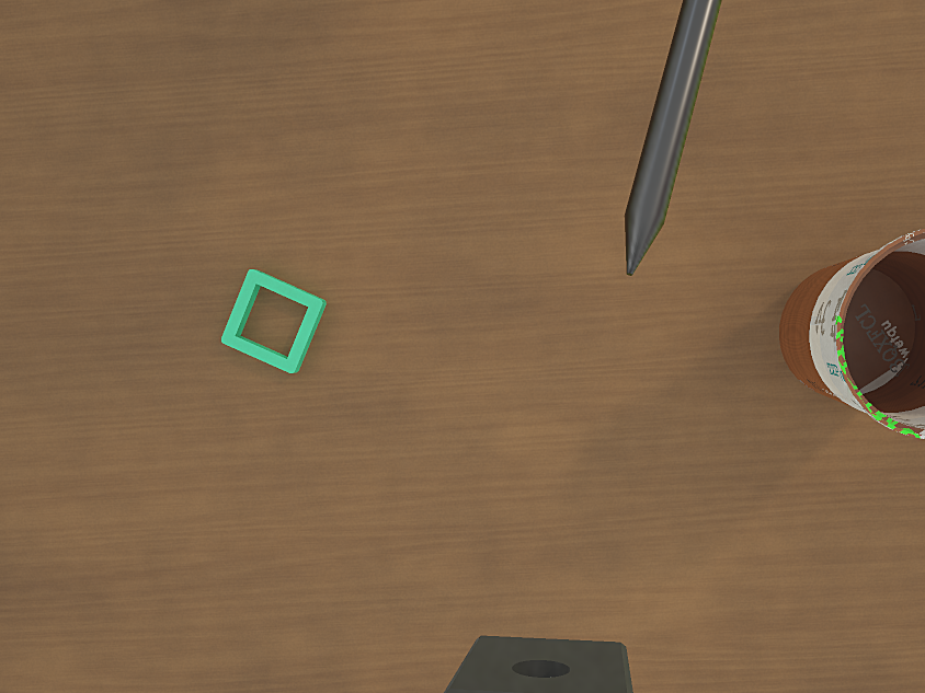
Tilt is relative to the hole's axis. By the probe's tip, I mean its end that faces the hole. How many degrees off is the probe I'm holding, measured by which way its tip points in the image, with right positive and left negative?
-14°
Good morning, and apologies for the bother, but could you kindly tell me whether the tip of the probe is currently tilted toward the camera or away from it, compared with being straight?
Toward
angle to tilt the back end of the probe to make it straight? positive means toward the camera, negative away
+10°
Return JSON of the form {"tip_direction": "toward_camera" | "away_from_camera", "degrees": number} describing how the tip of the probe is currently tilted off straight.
{"tip_direction": "toward_camera", "degrees": 10}
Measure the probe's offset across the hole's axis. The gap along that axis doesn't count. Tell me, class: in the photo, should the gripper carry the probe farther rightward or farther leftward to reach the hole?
It should carry it farther leftward.
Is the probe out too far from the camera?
Yes
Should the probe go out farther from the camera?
No
